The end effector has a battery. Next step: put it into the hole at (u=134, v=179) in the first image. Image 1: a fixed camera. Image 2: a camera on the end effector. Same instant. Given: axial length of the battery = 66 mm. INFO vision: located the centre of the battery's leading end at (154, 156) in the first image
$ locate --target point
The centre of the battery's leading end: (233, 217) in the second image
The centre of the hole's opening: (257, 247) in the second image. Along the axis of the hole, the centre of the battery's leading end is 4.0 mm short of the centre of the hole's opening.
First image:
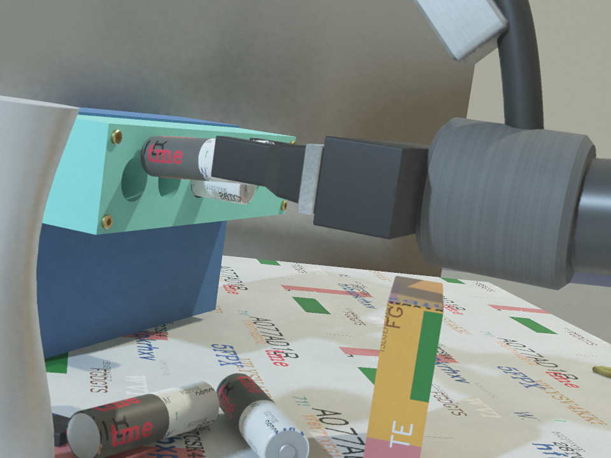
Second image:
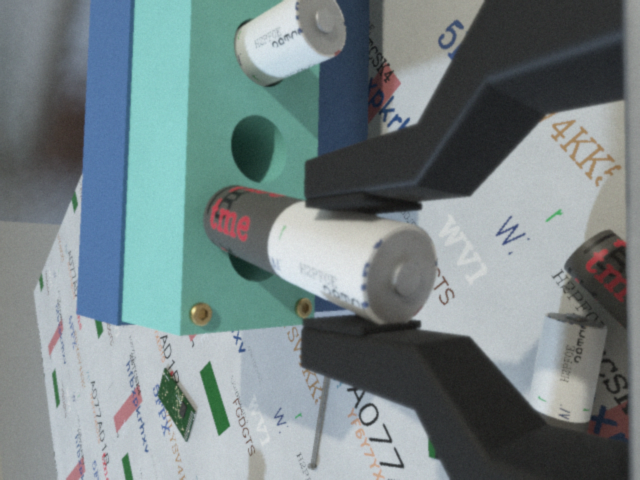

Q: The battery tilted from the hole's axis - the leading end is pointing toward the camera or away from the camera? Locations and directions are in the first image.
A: away

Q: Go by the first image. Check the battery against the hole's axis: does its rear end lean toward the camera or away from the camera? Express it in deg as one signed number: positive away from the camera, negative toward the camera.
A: -13

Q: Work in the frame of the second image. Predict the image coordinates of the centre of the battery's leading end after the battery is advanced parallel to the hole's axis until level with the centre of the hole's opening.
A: (226, 218)

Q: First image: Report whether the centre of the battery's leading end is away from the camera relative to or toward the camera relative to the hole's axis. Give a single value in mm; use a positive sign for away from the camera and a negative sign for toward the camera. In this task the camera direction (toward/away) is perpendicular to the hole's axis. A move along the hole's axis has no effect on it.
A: 7

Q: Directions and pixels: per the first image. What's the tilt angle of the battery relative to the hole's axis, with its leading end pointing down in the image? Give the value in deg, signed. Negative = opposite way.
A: 4

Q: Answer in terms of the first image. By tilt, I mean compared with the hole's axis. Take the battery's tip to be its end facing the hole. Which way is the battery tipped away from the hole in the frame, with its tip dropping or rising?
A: dropping

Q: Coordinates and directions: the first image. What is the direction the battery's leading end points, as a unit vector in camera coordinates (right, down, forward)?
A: [-0.80, -0.09, 0.59]

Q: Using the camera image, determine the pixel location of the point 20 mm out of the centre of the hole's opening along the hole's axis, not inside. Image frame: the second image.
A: (301, 246)

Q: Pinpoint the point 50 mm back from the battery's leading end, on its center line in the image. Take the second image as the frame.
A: (347, 257)

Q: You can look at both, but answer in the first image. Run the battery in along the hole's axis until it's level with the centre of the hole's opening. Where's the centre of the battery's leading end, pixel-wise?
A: (147, 154)

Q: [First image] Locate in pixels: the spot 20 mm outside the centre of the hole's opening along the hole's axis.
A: (173, 186)
